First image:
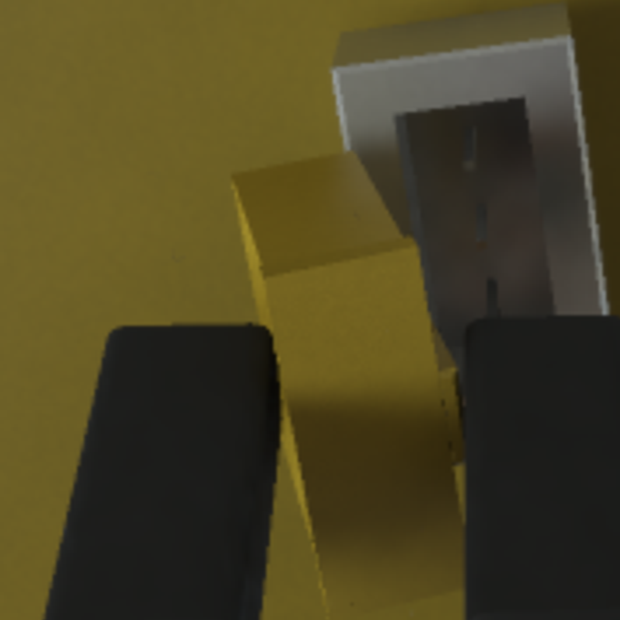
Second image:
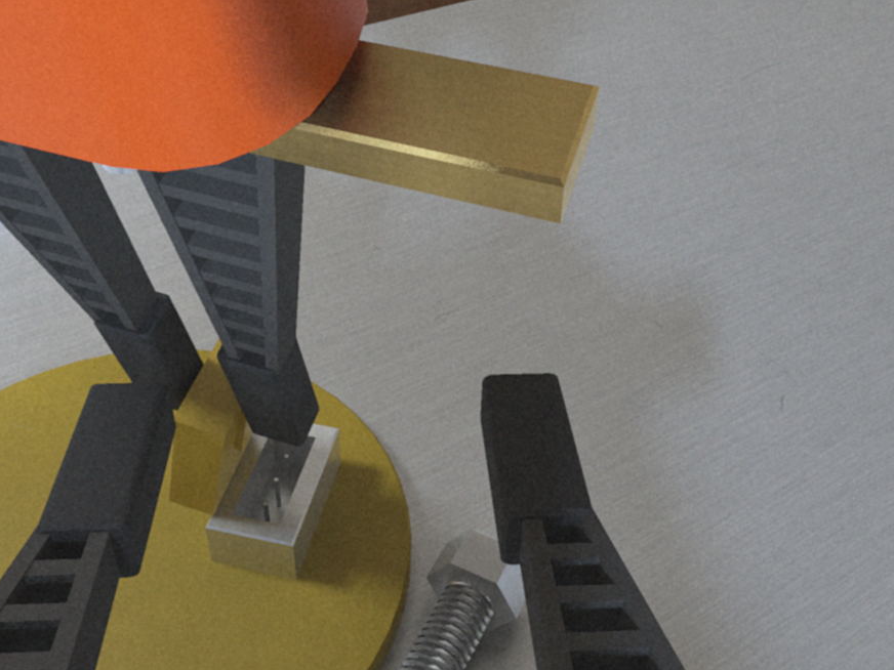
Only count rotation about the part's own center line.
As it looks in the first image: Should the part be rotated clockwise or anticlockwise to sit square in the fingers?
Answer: clockwise
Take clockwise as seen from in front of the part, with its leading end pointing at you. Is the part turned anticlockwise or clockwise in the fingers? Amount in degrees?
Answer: 7.1° clockwise
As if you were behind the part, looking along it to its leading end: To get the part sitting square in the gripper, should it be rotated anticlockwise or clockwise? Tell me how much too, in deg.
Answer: 7.1° clockwise
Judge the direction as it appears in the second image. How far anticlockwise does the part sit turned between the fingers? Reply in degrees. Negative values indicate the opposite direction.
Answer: +7.1
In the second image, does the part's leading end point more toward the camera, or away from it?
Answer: away
